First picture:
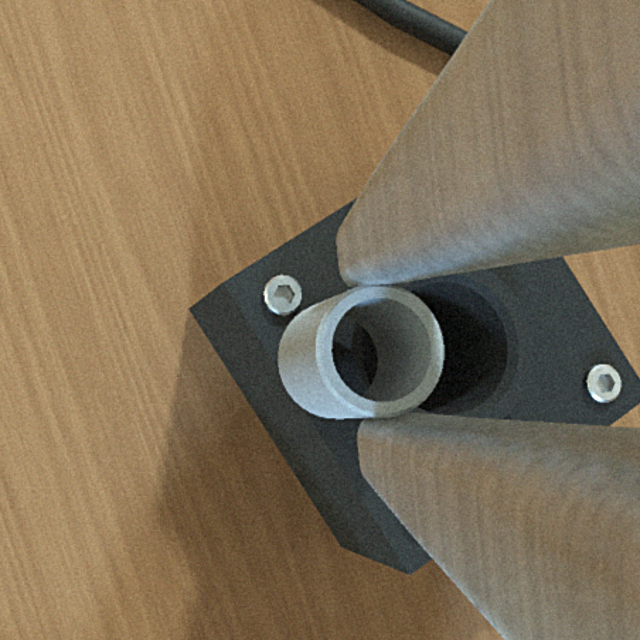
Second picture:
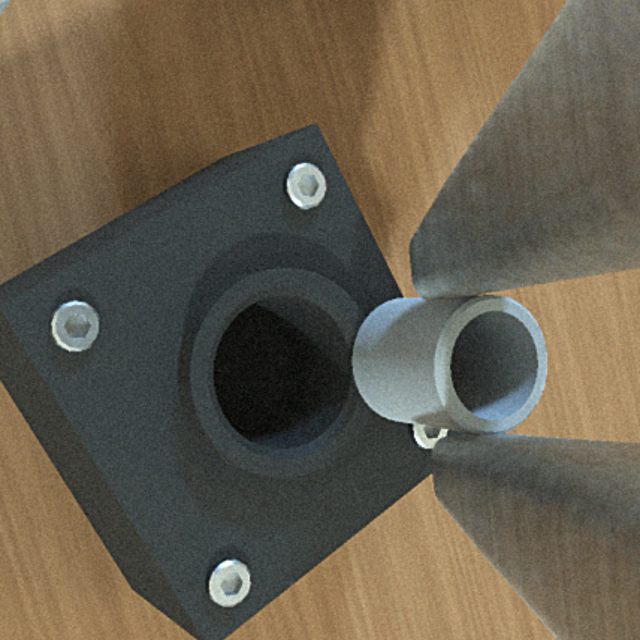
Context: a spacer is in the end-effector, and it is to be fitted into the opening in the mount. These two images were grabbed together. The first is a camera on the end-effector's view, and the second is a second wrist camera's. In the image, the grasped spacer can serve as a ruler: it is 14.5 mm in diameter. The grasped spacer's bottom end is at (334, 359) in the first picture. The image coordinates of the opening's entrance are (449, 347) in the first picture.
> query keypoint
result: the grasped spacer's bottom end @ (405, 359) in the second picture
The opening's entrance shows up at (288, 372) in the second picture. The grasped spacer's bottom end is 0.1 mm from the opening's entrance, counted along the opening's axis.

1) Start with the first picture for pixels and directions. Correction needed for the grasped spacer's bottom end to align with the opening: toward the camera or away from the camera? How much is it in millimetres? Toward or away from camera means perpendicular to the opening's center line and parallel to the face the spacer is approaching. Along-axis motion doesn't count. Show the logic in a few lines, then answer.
The first picture: leading end at (334, 359), opening at (449, 347)
The second picture: leading end at (405, 359), opening at (288, 372)
Let g be the gap along the axis, d the offset away from the first picture's camera, and s the offset downward in the first picture
s ≈ -1.2 mm
In the first picture it looks -13.8 mm out along the axis: 0.42 g + 0.91 d + 0.01 s = -13.8
In the second picture it looks 13.5 mm out along the axis: 0.45 g - 0.86 d - 0.25 s = 13.5
Solving: g = 0.2 mm, d = -15.2 mm
Answer: 15.2 mm away
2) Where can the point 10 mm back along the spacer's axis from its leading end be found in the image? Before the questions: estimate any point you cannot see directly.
(361, 354)
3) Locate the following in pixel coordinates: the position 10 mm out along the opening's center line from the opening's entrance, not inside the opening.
(484, 340)
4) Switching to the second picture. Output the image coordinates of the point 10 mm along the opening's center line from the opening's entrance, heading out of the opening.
(332, 377)
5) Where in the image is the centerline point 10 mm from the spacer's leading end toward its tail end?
(456, 362)
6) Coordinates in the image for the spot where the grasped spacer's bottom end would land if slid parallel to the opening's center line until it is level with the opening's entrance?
(405, 359)
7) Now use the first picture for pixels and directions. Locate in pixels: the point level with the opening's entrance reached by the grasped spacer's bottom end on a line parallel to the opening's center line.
(334, 360)
